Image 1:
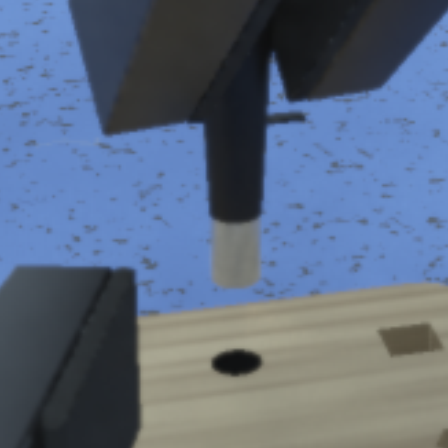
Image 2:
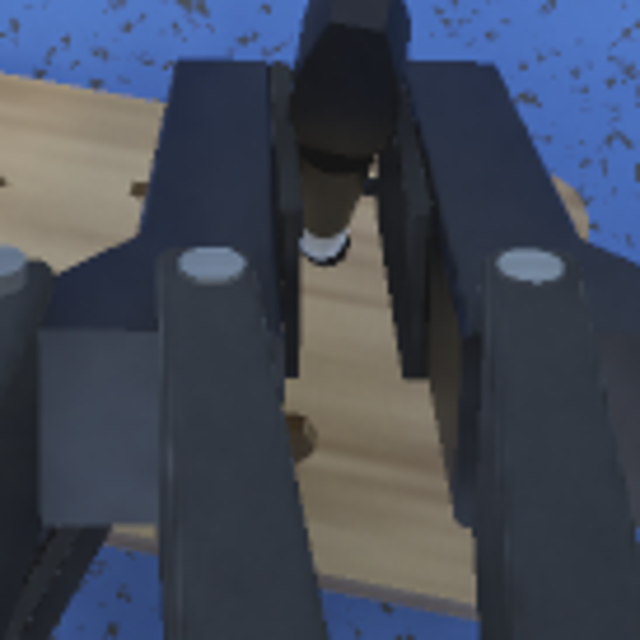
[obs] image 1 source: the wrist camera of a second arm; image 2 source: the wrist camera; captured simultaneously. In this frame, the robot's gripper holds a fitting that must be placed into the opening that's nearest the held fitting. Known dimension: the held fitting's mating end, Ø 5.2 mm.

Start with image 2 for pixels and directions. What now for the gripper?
Shift the fitting 0.5 mm to the right and 2.8 mm away from the viewer. Then guide it straight in.
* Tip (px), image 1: (236, 277)
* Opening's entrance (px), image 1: (236, 362)
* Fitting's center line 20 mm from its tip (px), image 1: (235, 99)
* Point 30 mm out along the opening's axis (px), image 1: (234, 103)
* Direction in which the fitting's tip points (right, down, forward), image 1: [-0.04, 0.95, 0.32]
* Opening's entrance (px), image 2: (324, 242)
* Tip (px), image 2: (320, 234)
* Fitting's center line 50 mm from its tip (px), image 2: (353, 49)
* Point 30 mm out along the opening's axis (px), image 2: (340, 149)
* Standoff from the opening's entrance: 11.7 mm
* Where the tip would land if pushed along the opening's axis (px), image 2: (315, 266)
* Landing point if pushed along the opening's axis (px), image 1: (236, 376)
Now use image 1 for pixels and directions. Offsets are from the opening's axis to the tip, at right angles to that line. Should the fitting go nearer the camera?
No
